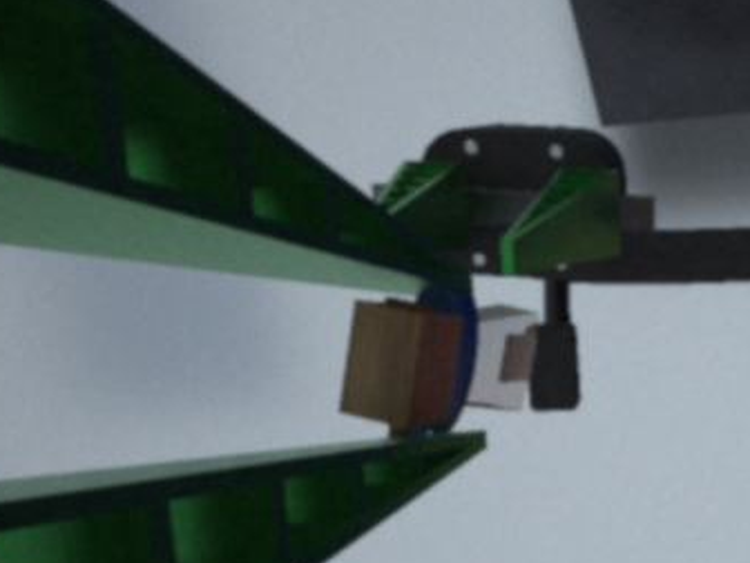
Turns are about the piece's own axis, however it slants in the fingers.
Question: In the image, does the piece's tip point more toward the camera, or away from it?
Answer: away

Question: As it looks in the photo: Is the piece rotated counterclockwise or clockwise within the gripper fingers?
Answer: clockwise
